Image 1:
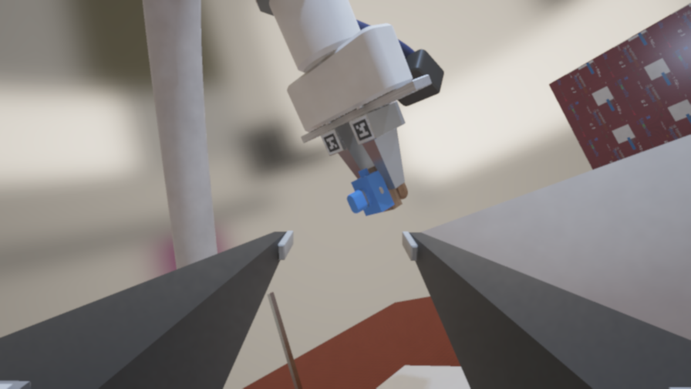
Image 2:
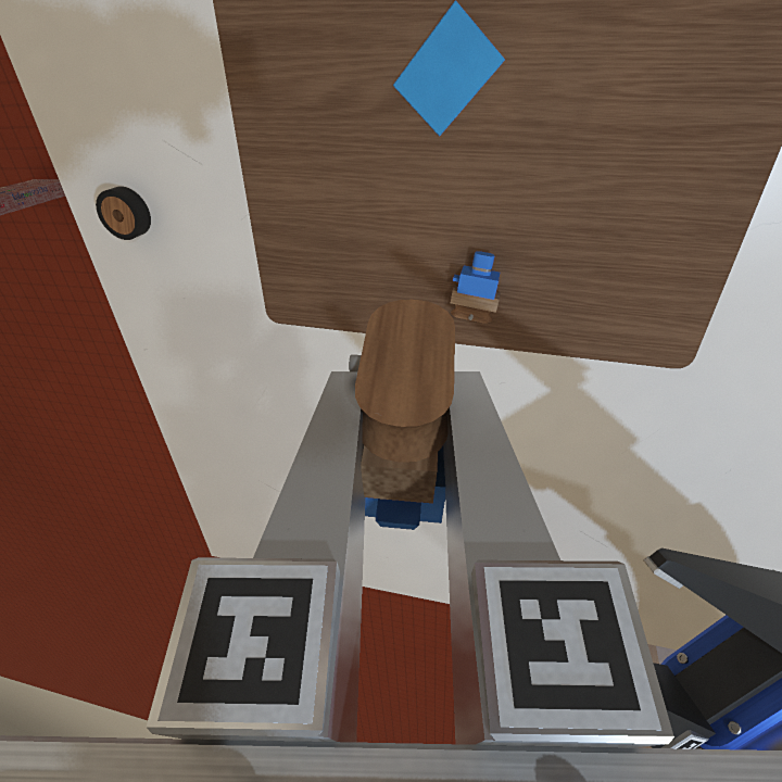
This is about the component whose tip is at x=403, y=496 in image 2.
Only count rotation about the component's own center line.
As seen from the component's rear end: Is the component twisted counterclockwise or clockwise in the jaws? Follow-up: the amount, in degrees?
5° clockwise
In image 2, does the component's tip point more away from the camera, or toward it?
away
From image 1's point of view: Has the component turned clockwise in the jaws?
no
